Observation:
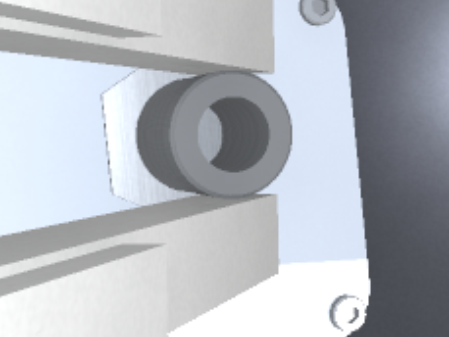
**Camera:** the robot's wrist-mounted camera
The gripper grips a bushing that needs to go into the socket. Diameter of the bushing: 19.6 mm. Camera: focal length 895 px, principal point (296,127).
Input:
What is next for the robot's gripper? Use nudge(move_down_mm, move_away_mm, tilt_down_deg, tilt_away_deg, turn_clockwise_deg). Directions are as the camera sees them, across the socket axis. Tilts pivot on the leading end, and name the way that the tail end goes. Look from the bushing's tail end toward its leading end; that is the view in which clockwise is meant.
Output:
nudge(0.0, 0.1, 0, -1, 0)
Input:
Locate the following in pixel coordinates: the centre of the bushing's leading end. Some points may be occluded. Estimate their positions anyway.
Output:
(191,135)
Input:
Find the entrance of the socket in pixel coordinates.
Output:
(191,135)
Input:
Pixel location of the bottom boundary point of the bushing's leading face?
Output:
(191,191)
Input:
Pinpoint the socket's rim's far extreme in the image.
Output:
(245,135)
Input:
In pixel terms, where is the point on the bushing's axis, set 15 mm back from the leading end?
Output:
(218,134)
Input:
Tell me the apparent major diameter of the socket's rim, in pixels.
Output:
114
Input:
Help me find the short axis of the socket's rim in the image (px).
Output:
109
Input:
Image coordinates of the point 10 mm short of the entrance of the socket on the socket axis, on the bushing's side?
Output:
(208,135)
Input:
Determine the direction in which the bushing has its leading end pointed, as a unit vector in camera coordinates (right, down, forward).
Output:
[-0.39, 0.01, 0.92]
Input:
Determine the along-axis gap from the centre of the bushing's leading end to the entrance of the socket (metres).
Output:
0.0003
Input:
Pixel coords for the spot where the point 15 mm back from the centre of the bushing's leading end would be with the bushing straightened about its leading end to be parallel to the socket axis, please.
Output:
(217,135)
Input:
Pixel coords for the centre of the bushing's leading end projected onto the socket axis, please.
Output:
(192,135)
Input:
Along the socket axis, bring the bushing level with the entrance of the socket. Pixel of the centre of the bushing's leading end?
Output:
(191,135)
